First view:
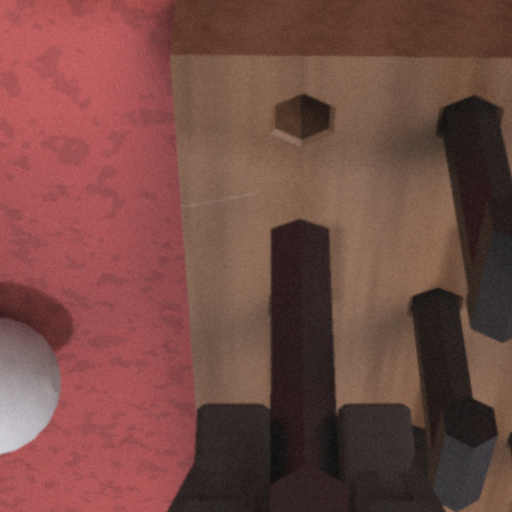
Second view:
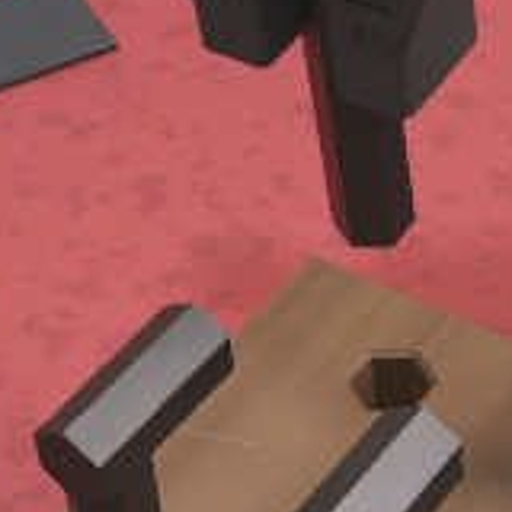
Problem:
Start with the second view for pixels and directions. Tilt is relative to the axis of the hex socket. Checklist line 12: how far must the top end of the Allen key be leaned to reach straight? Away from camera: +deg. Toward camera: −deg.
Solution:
4°

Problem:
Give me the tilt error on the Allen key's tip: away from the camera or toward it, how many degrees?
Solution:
Away from the camera, 4°

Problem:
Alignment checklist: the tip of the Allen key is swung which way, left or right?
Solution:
right
